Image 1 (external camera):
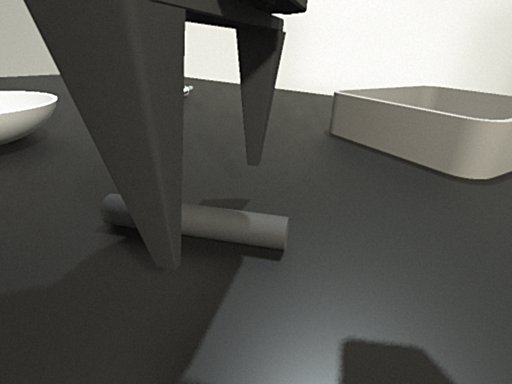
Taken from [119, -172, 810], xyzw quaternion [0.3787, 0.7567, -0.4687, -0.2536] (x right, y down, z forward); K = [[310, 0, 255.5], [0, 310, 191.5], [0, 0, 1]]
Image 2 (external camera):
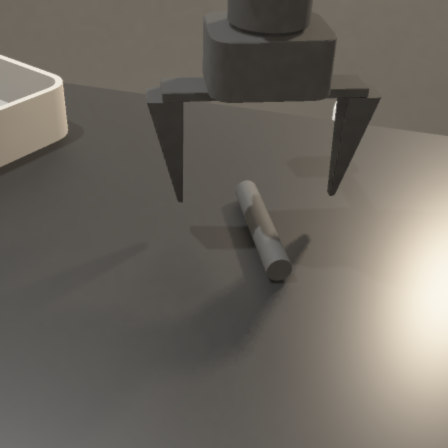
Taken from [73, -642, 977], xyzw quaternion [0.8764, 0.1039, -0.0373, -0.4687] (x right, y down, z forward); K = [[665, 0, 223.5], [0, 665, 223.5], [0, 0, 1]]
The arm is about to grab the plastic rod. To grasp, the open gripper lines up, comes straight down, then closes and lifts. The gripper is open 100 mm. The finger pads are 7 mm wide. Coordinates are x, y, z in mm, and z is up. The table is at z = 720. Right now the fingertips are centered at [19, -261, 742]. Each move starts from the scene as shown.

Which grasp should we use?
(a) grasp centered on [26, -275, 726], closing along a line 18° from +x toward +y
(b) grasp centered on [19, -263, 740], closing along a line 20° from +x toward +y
(a)

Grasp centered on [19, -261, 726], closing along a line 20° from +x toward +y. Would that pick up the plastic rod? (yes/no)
yes

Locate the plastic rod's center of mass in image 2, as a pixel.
[261, 226]

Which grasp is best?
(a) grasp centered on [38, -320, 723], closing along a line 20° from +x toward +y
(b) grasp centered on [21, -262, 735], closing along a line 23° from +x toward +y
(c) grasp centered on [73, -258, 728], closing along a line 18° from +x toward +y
(a)

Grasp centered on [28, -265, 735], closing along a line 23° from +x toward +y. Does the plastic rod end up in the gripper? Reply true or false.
false

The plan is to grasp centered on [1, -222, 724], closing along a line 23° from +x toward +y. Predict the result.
The fingers miss it, and close on air.
